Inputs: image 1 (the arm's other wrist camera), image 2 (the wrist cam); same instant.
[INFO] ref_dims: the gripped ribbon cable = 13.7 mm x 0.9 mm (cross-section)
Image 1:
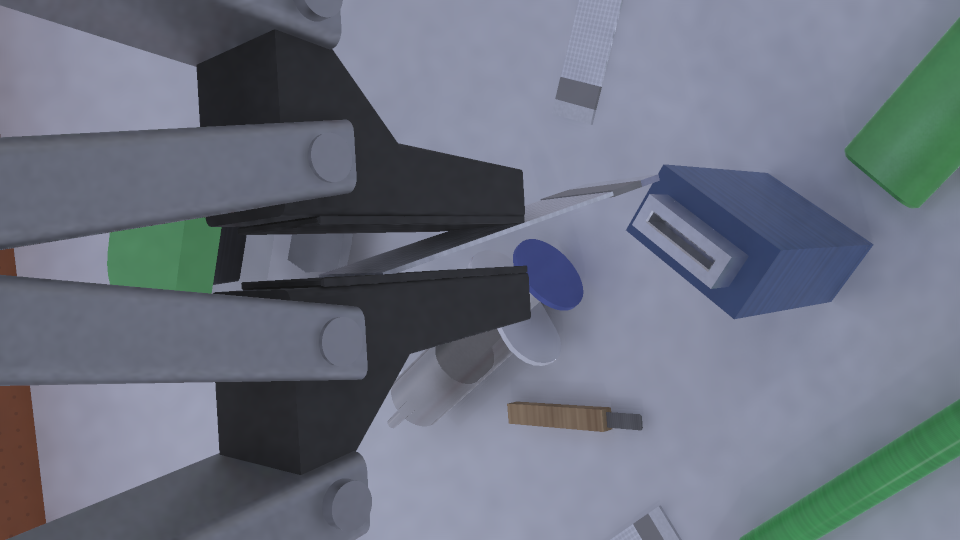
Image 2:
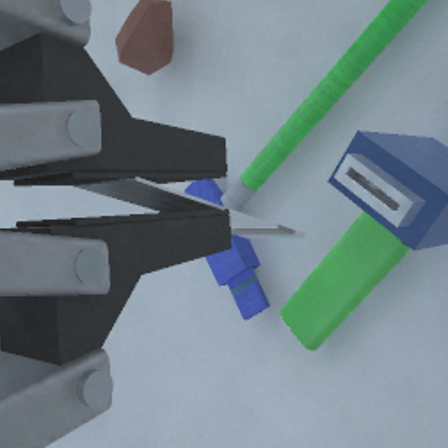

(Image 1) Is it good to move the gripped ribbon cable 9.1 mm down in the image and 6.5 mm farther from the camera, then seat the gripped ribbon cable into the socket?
No. Swing the gripped ribbon cable's rear end 14° up in the image and 4° closer to the camera, pivoting on its tip. Twist it 38° clockwise, as seen from its rear end. Then make that move, and slide it straight in.
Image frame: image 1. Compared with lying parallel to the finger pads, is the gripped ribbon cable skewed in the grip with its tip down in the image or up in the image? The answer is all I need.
up
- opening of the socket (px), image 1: (679, 240)
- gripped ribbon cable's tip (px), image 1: (621, 182)
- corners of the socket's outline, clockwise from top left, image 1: (652, 212), (713, 260), (707, 269), (647, 221)
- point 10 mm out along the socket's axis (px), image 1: (647, 241)
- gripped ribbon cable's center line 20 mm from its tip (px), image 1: (524, 215)
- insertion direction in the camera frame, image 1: [0.71, -0.05, 0.71]
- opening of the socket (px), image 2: (371, 189)
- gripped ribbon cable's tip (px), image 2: (275, 236)
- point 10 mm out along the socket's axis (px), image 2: (348, 190)
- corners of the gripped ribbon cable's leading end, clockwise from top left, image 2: (247, 234), (305, 233), (304, 238), (247, 238)
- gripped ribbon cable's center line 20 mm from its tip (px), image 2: (215, 217)
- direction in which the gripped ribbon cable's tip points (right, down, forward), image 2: [0.63, 0.20, 0.75]
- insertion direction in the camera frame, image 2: [0.71, -0.05, 0.71]
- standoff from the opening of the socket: 26.9 mm
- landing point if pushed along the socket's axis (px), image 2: (345, 227)
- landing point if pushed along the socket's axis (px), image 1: (714, 187)
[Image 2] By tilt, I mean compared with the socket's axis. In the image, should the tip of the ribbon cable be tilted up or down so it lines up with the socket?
up
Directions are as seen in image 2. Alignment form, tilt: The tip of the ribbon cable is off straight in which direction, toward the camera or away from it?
The tip is off straight by 6° away from the camera.
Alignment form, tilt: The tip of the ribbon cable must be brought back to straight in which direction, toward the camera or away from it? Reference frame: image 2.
The tip must be brought back 6° toward the camera.
